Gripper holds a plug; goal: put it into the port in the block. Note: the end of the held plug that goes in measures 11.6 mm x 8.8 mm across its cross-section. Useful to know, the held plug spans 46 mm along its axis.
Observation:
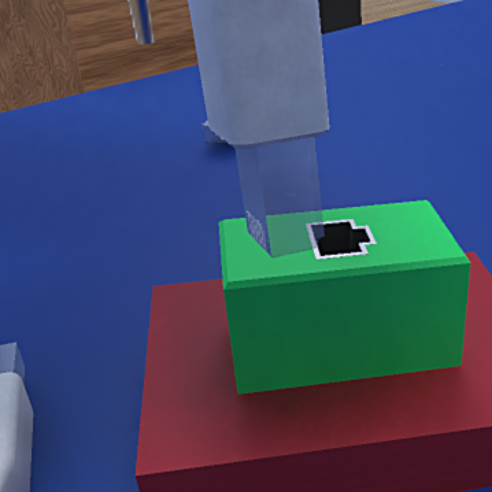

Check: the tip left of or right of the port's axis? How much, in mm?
8.4 mm left
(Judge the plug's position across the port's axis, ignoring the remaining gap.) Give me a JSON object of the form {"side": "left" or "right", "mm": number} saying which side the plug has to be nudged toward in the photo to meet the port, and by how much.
{"side": "right", "mm": 8.4}
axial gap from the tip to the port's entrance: 12.3 mm
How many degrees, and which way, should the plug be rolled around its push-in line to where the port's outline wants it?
13° clockwise.
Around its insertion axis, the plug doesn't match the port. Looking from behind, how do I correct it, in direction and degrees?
Clockwise by 13°
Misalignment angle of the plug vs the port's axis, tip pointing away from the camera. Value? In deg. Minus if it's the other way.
-7
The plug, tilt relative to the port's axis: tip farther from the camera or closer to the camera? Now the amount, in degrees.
7° closer
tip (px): x=281, y=240
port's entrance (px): x=335, y=238
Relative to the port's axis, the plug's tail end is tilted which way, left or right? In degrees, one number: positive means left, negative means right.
+3
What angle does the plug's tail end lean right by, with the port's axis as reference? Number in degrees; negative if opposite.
-3
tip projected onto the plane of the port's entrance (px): x=287, y=314
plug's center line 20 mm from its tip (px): x=262, y=92
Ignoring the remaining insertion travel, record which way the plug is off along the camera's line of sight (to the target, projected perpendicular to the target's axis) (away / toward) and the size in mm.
Toward, 24.2 mm
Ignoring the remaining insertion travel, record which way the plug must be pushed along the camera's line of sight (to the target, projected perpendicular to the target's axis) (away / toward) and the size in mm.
Away, 24.2 mm
